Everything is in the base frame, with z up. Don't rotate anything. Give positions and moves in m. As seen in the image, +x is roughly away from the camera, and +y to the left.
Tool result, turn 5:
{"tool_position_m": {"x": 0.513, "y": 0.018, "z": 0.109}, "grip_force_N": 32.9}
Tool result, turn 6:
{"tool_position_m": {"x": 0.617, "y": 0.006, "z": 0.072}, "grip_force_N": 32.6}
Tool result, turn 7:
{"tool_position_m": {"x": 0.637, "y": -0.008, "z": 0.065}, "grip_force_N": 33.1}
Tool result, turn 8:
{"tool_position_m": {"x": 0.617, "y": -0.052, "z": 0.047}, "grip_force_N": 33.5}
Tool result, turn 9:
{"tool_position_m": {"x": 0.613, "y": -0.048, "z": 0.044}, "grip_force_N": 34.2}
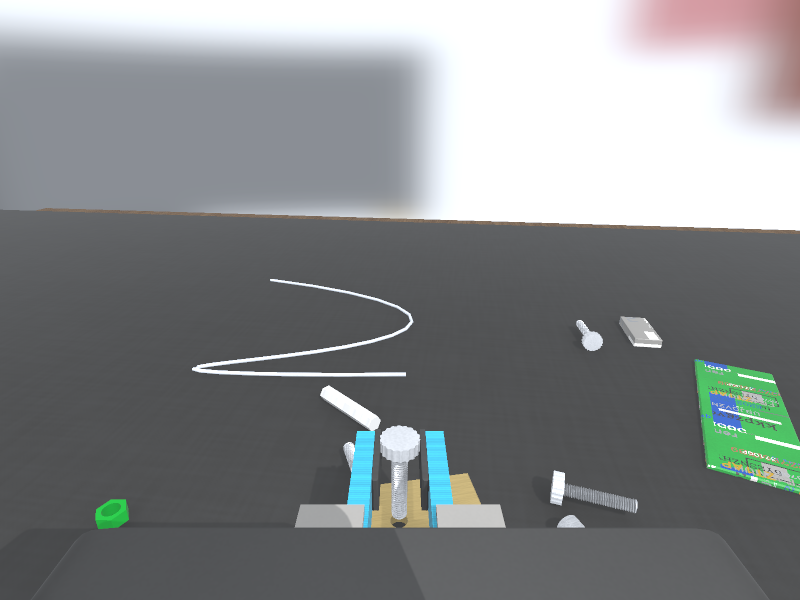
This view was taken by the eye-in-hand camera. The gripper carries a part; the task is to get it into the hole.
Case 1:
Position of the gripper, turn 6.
{"x": 0.617, "y": 0.006, "z": 0.072}
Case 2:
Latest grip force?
34.2 N
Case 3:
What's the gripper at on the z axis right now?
0.044
